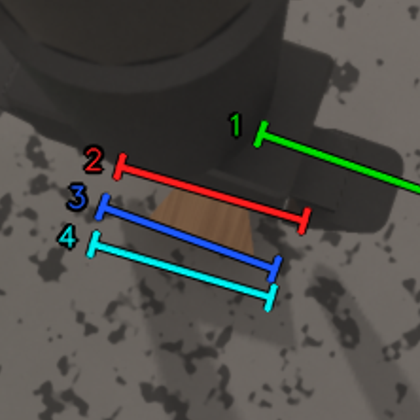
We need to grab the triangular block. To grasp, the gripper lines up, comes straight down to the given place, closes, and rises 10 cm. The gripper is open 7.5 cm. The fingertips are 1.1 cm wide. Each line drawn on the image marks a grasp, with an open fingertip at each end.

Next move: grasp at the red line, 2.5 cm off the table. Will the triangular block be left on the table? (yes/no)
yes
